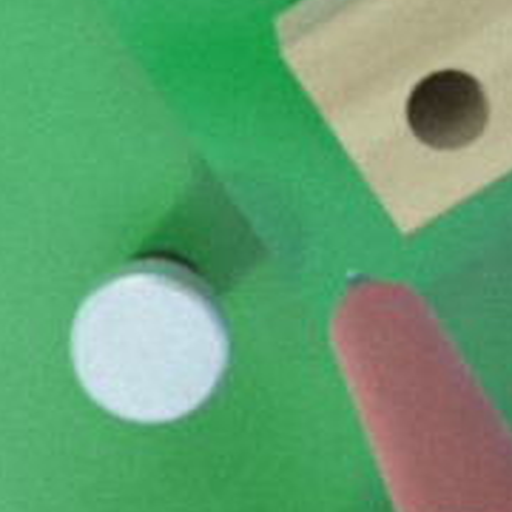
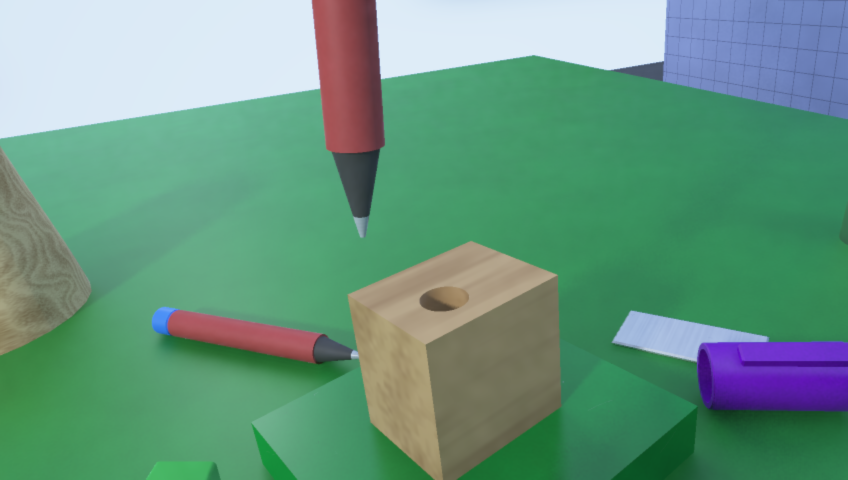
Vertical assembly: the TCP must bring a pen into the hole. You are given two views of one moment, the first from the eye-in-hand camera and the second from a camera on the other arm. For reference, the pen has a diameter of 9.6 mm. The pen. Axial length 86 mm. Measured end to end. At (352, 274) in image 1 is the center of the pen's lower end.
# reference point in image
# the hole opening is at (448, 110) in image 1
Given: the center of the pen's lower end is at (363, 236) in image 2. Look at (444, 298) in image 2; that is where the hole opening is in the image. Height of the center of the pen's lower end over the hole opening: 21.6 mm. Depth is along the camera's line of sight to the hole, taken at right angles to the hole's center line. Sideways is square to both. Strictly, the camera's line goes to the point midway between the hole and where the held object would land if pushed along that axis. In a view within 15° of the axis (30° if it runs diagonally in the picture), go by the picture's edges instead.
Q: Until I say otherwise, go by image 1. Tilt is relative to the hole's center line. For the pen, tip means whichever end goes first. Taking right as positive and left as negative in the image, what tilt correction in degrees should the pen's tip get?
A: 4°
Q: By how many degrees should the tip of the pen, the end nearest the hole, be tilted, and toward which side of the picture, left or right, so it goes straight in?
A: 4° to the right
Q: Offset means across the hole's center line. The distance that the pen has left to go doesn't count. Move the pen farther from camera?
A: No
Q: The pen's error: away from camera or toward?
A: Away from the camera.
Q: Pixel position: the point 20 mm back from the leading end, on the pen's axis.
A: (389, 344)
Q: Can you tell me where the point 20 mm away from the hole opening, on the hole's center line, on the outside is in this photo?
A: (480, 148)
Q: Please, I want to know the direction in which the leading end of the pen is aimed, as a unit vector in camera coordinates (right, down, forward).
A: [0.02, -0.18, 0.98]
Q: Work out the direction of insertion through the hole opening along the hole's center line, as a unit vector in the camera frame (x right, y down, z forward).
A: [0.09, -0.21, 0.97]
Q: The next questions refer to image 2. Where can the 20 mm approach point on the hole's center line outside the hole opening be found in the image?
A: (434, 208)
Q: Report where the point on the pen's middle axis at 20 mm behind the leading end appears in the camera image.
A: (353, 120)
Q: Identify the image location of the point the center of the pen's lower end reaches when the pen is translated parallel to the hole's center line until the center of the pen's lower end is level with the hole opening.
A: (380, 343)
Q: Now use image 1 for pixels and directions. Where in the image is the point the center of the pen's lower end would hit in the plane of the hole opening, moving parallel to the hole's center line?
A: (337, 215)
